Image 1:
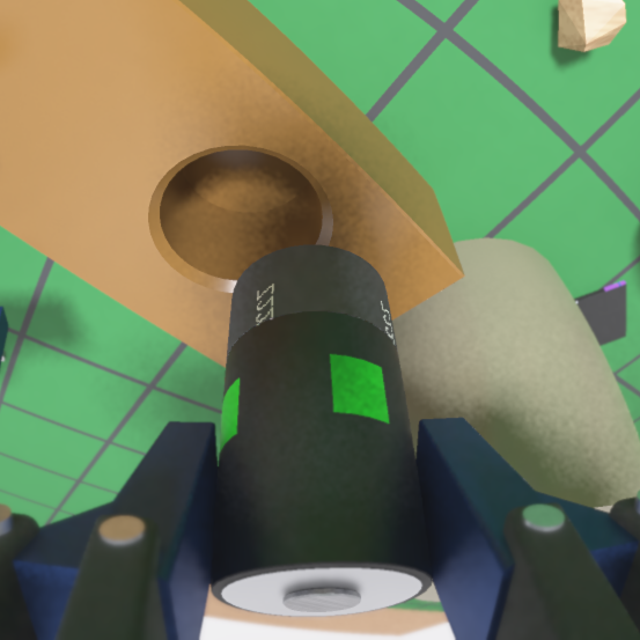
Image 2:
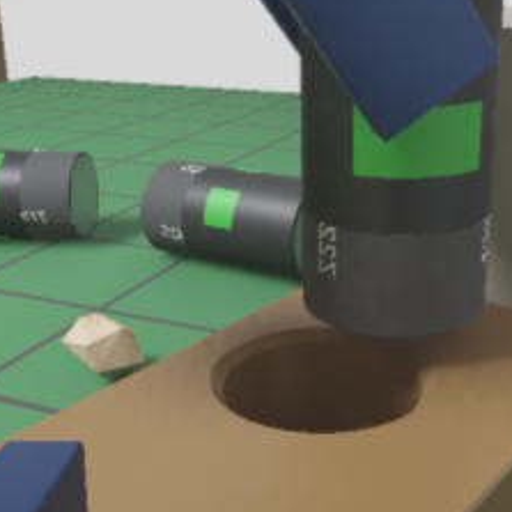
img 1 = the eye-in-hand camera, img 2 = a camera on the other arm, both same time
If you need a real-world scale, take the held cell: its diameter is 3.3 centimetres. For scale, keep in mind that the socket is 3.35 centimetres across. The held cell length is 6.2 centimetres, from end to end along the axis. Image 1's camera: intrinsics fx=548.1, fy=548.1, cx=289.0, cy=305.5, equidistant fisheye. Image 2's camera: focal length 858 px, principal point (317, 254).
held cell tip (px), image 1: (309, 303)
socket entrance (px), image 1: (239, 227)
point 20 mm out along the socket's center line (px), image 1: (233, 296)
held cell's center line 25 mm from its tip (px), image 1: (314, 401)
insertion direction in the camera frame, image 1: [-0.01, -0.71, 0.70]
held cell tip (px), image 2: (393, 300)
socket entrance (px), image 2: (322, 373)
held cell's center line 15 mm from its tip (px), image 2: (395, 221)
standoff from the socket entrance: 0.0062 m
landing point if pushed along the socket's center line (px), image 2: (392, 330)
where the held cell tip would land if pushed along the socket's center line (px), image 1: (308, 283)
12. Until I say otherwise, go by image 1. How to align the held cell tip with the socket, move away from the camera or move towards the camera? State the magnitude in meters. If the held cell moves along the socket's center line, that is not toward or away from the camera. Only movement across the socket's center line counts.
0.0155 m towards
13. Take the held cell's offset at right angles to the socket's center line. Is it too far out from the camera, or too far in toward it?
Too far out from the camera, 15.5 mm.
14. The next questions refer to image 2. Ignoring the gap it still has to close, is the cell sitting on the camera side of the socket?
No
